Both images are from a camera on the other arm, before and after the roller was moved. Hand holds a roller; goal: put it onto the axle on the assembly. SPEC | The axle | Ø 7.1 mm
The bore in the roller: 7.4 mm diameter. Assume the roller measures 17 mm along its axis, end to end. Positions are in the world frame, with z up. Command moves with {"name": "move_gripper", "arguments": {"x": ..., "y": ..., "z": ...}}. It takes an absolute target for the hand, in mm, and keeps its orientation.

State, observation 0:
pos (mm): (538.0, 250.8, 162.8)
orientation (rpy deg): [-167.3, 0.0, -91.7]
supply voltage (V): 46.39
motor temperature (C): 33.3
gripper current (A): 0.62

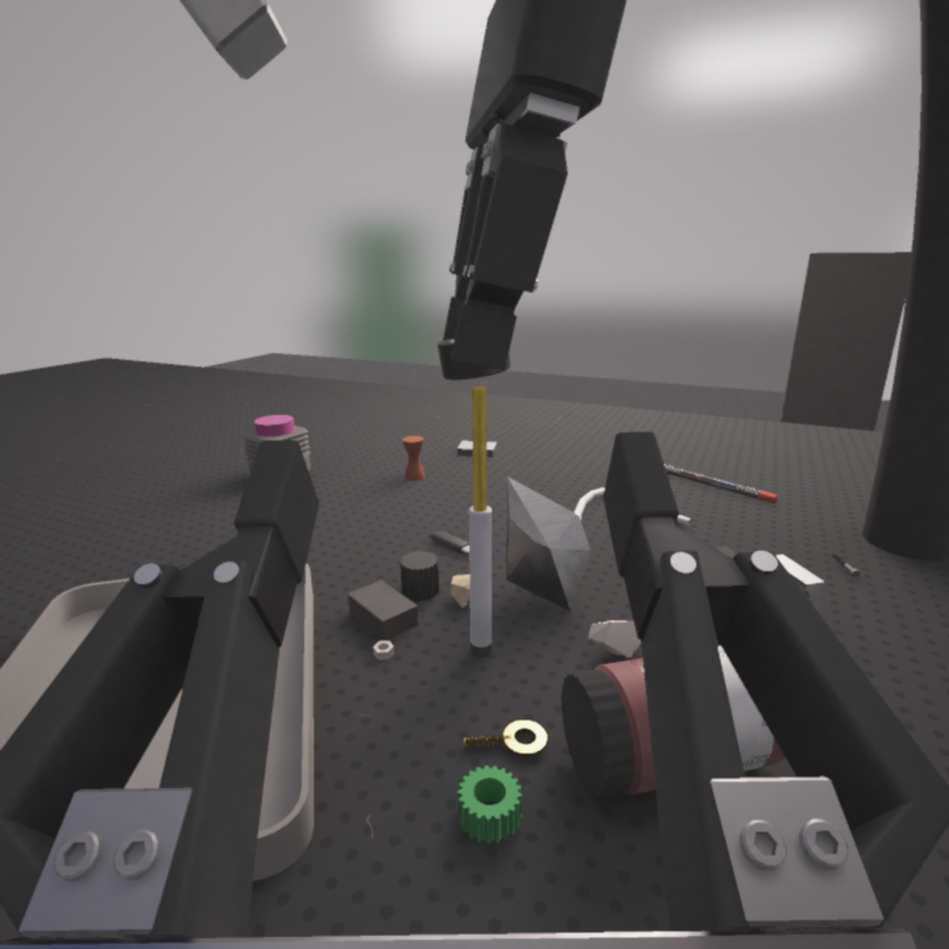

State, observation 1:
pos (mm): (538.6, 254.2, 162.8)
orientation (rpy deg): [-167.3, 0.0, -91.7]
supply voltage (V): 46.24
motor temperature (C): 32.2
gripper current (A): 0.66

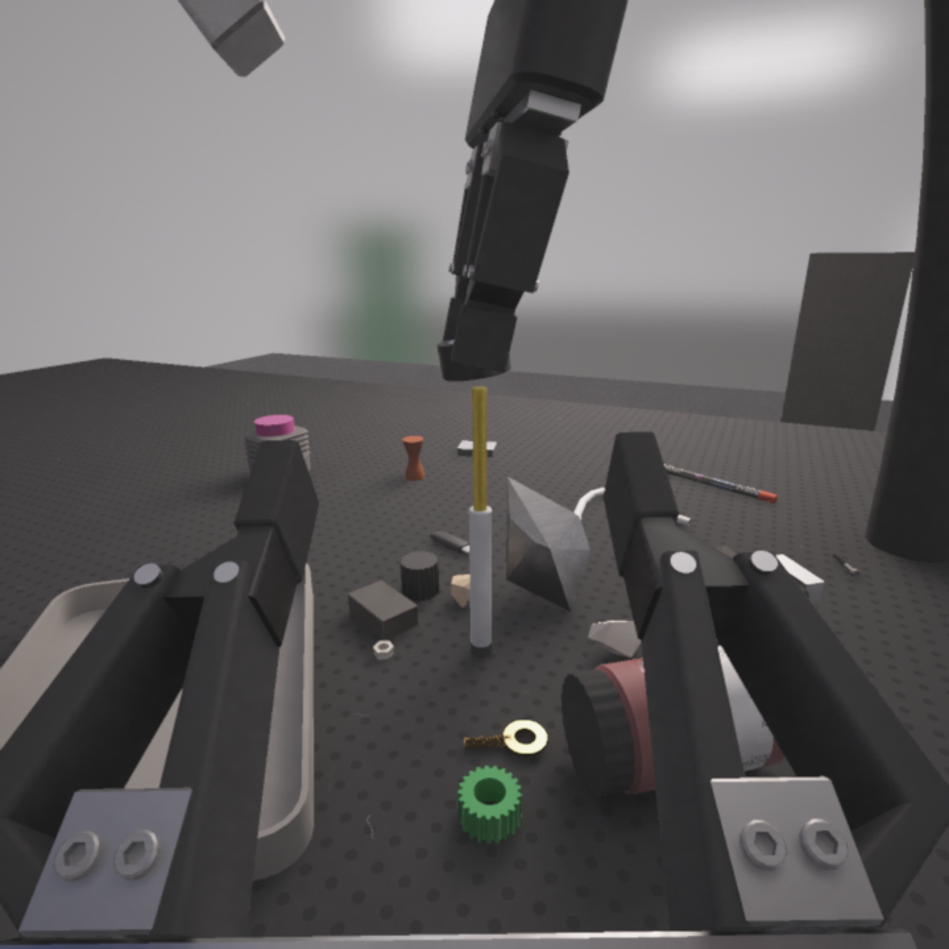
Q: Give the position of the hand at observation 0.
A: (538.0, 250.8, 162.8)
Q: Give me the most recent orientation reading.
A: [-167.3, 0.0, -91.7]
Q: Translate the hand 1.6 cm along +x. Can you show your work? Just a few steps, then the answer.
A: Now at (538.6, 254.2, 162.8)
Move by (16.0, 0.0, 0.0)
x: 538.6 + 16.0 = 554.6
y: 254.2 + 0.0 = 254.2
z: 162.8 + 0.0 = 162.8
Final answer: {"name": "move_gripper", "arguments": {"x": 554.6, "y": 254.2, "z": 162.8}}
